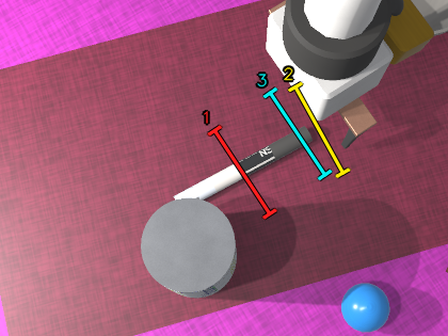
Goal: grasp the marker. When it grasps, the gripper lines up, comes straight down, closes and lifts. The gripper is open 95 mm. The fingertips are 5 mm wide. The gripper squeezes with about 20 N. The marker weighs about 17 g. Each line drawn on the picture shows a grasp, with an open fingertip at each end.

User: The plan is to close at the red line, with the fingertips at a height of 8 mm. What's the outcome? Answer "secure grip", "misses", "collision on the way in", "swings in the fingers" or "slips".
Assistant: secure grip
